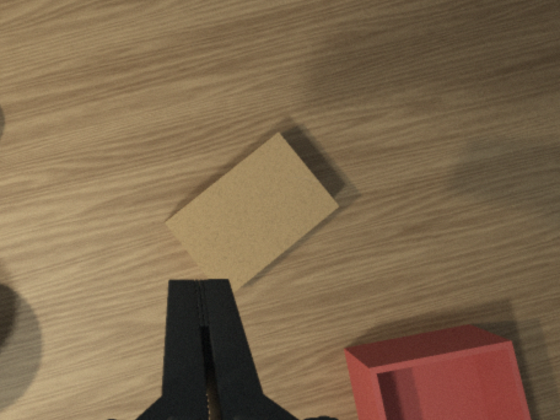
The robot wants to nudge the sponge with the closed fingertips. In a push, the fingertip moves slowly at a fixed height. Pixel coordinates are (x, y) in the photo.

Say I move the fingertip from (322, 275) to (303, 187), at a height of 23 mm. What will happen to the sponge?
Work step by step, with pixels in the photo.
In the photo, it goes mostly up.
The center of mass is at (248, 214).
The push's line passes right of the center of mass.
Pushing up, right of the center of mass, turns it counterclockwise.
Answer: It slides, and turns counterclockwise by about 30° (seen from above).
